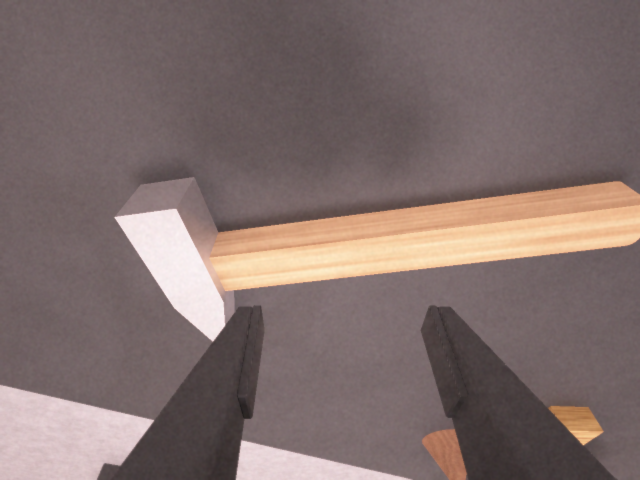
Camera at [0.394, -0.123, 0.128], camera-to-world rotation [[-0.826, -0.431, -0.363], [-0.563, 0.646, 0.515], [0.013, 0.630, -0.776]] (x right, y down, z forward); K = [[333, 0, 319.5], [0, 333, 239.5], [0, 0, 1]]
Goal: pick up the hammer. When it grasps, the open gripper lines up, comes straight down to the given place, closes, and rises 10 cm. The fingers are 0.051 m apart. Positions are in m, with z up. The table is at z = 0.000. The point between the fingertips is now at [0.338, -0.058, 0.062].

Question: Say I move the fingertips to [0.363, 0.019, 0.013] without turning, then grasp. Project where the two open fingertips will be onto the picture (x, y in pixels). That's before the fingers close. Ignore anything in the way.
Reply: [161, 302] and [259, 302]

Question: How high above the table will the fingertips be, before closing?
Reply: 0.013 m

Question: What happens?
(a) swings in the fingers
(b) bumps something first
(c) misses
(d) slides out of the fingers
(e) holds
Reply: e

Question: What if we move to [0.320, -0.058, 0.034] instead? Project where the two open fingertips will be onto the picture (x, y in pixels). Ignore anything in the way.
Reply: [313, 278] and [440, 278]

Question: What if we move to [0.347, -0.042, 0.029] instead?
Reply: [235, 265] and [361, 265]

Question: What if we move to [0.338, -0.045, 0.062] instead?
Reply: [245, 336] and [397, 336]

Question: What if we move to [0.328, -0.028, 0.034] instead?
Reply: [259, 309] and [376, 309]

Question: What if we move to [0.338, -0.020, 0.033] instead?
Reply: [230, 309] and [346, 309]

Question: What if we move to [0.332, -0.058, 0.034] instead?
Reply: [286, 264] and [417, 265]

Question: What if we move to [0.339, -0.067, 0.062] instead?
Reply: [276, 301] and [445, 301]
